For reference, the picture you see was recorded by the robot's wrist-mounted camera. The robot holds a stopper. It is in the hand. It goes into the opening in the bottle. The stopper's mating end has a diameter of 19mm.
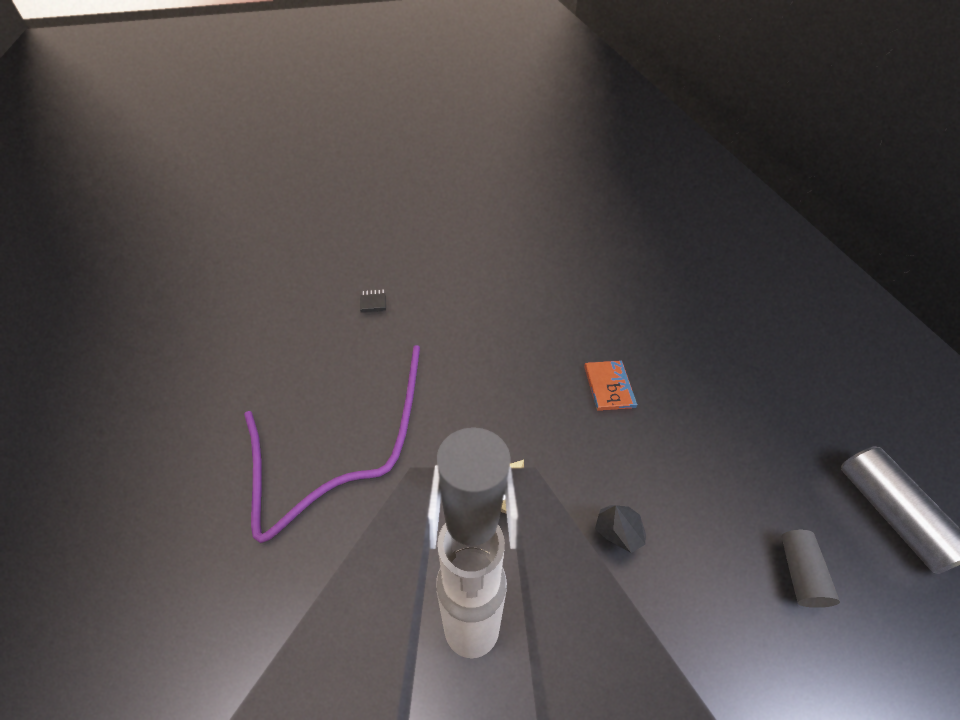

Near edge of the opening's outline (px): [471, 571]
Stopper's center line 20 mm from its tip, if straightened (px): [471, 493]
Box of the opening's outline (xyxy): [443, 516, 498, 571]

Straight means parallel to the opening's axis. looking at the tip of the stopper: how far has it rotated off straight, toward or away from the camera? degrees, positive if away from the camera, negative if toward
-3°

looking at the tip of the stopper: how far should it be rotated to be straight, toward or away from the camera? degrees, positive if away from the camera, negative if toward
+3°
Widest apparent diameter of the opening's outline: 55 px
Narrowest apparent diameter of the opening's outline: 55 px
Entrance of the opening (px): [471, 543]
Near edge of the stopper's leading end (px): [471, 545]
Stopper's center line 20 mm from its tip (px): [472, 490]
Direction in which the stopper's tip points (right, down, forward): [-0.01, 0.68, 0.74]
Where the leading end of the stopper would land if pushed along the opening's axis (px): [471, 543]
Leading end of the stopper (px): [471, 520]
